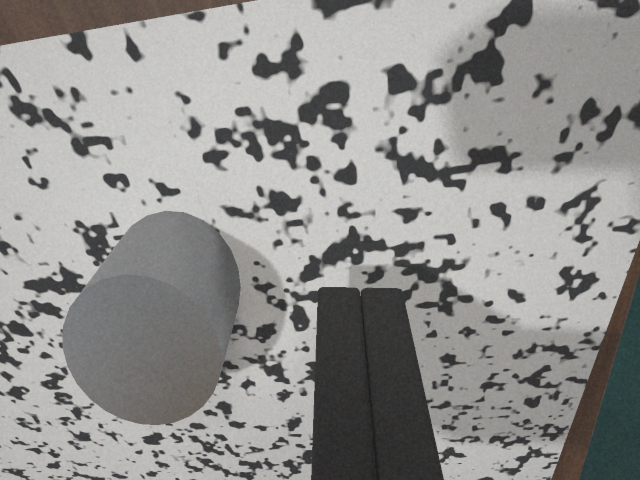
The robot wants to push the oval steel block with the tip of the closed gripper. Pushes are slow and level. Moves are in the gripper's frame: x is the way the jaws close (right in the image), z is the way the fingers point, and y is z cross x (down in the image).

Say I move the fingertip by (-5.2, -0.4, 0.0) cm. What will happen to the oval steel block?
It slides, and turns counterclockwise by about 25° (seen from above).

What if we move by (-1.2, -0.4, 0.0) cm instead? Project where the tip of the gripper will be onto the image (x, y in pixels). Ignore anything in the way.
(317, 293)
